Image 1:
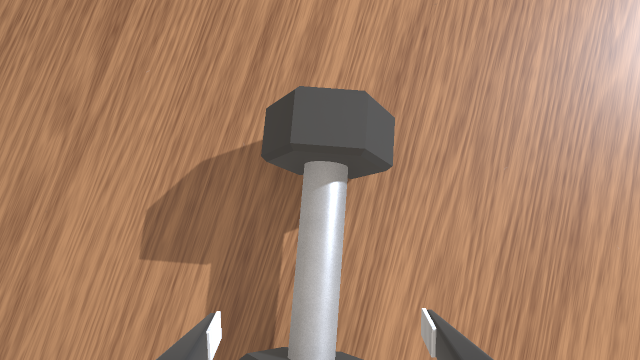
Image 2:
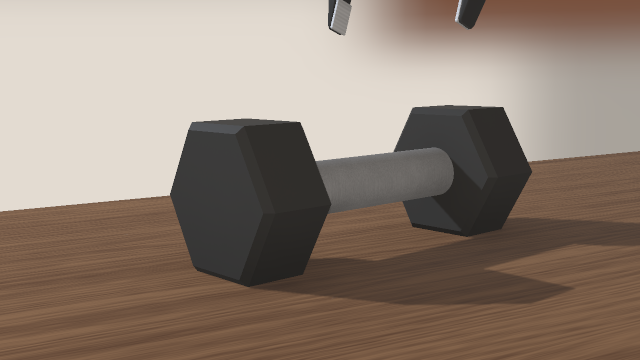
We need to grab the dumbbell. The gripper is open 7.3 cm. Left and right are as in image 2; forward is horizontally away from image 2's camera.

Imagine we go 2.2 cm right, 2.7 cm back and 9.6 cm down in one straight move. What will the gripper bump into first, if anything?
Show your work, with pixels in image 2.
Path of the gripper's tip: [396, 29] to [449, 238]
Height above the table: 10.2 cm to 0.6 cm
After 7.9 cm, a finger hits the dumbbell at [371, 175].
Answer: The dumbbell
